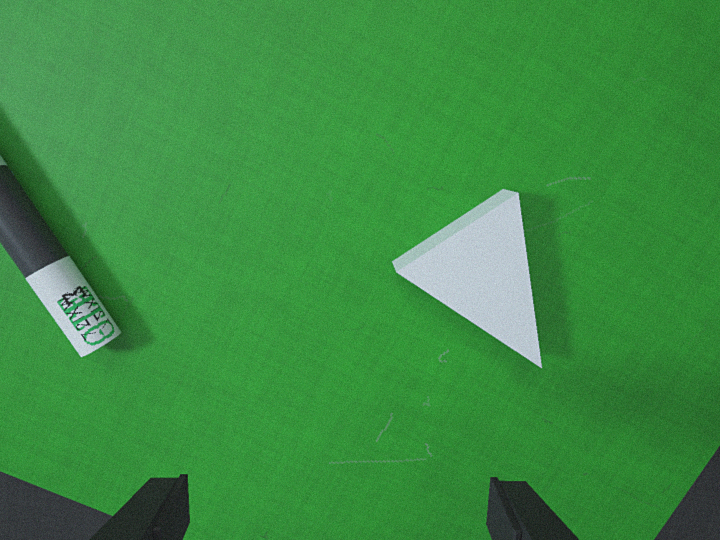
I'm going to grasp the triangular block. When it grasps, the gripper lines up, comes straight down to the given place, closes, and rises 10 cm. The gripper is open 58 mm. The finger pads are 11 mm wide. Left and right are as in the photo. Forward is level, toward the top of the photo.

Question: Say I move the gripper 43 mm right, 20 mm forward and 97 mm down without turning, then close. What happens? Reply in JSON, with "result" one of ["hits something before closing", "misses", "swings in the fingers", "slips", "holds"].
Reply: {"result": "holds"}
